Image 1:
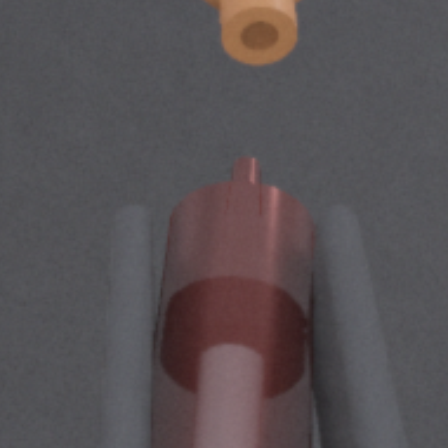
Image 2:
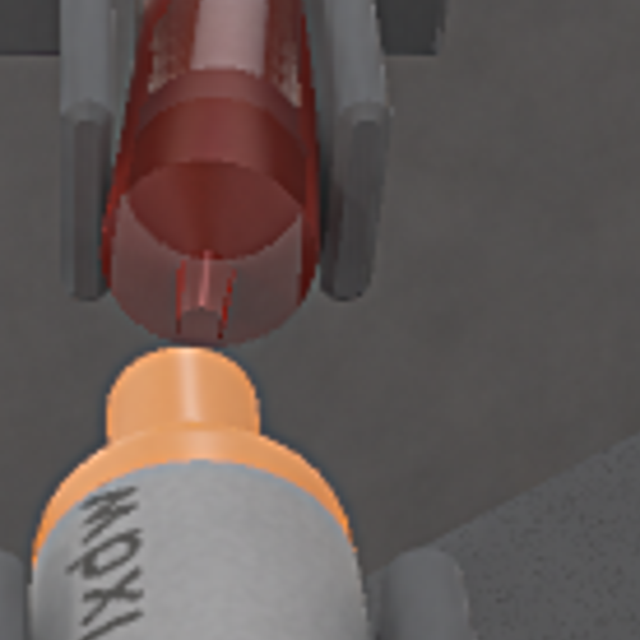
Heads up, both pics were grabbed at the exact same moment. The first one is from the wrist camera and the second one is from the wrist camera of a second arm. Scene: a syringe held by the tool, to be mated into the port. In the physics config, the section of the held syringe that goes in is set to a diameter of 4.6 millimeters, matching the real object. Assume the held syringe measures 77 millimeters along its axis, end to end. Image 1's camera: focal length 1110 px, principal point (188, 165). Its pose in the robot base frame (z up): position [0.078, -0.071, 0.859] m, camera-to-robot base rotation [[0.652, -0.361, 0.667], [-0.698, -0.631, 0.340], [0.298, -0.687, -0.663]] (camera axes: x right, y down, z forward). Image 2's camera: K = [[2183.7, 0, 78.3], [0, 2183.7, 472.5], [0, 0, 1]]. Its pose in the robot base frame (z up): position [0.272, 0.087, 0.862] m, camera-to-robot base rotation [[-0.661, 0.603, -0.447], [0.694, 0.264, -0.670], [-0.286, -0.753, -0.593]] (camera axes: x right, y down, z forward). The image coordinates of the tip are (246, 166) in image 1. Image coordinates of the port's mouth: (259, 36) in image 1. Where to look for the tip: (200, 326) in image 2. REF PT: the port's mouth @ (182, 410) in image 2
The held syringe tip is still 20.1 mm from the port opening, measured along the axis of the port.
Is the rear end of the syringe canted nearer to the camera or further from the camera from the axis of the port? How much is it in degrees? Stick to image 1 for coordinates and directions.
1 degree nearer
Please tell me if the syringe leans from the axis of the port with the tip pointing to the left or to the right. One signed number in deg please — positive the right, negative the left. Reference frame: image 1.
6
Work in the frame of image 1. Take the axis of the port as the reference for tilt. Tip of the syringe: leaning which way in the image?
Right
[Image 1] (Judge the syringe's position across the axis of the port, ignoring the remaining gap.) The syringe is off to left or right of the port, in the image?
Left
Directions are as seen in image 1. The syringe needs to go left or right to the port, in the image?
Right
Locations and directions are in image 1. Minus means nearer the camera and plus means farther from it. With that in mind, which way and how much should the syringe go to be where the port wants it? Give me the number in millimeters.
-5.0 mm
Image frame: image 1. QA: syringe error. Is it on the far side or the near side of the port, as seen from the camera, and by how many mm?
Far side, 5.0 mm
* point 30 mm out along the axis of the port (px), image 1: (272, 196)
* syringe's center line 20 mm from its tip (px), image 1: (237, 287)
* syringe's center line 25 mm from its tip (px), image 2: (216, 179)
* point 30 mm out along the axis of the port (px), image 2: (168, 209)
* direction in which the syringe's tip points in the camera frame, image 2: [-0.10, 0.58, -0.81]
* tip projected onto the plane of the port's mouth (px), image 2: (213, 471)
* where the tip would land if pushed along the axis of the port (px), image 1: (240, 64)
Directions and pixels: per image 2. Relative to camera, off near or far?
Far
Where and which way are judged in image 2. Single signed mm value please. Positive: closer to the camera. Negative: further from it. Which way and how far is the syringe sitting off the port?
-5.5
